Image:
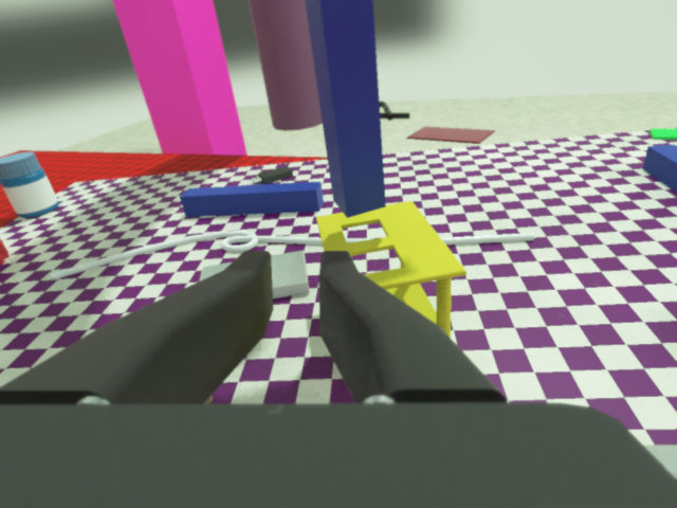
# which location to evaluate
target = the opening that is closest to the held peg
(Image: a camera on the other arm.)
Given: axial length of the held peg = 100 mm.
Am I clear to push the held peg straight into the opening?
No. Tilt the held peg's rear end 5 deg farther from the camera, pivoting on its tip. Twist it 11 deg clockwise, as seen from its rear end. Move the held peg 0.9 mm right. Then slide it straight in.

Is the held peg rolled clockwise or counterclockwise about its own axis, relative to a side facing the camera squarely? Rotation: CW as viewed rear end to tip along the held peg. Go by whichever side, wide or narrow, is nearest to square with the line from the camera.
Counterclockwise

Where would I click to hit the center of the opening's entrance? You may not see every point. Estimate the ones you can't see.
(363, 230)

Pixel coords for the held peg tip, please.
(358, 203)

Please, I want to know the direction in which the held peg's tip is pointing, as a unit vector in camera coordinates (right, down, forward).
[0.12, 0.81, 0.58]

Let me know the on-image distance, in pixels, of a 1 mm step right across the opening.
2.5

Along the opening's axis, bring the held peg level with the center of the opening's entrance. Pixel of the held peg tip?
(361, 230)

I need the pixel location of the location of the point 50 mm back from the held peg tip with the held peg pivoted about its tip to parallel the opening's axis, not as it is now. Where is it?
(345, 63)
